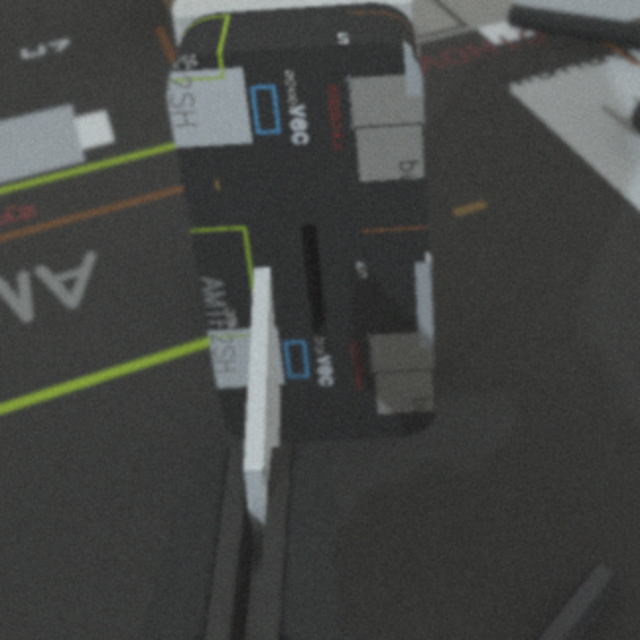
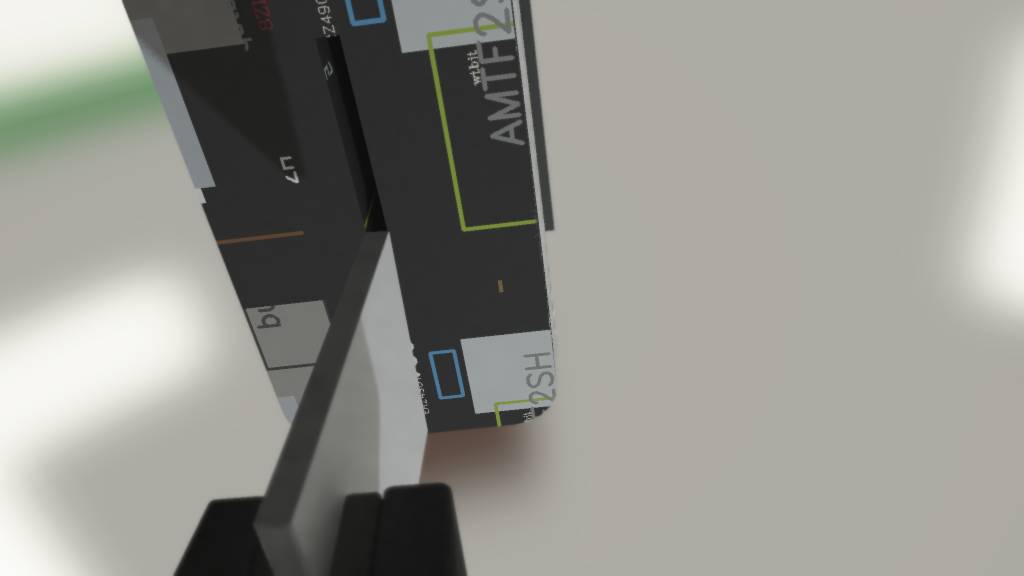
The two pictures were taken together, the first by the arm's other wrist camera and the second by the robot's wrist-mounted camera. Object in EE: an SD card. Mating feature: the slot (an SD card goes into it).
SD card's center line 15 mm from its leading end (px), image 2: (371, 452)
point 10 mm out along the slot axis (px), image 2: (339, 184)
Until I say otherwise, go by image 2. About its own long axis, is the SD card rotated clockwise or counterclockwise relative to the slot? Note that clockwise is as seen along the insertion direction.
clockwise
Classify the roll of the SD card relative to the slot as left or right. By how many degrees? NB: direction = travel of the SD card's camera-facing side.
right, 2 degrees
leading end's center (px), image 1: (267, 332)
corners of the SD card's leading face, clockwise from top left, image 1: (254, 267), (269, 266), (279, 392), (265, 393)
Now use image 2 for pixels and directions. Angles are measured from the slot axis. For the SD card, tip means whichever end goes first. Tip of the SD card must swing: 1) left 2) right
1
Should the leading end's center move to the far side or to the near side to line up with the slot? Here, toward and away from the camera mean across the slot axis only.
near side
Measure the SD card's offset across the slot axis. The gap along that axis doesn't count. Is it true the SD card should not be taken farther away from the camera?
Yes
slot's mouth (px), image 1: (314, 282)
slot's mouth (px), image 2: (354, 145)
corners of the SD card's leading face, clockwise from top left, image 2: (365, 231), (389, 230), (427, 428), (408, 429)
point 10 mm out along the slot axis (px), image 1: (312, 325)
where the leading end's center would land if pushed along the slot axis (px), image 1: (276, 231)
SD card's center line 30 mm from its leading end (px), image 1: (261, 525)
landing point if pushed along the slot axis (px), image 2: (419, 226)
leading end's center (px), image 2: (399, 338)
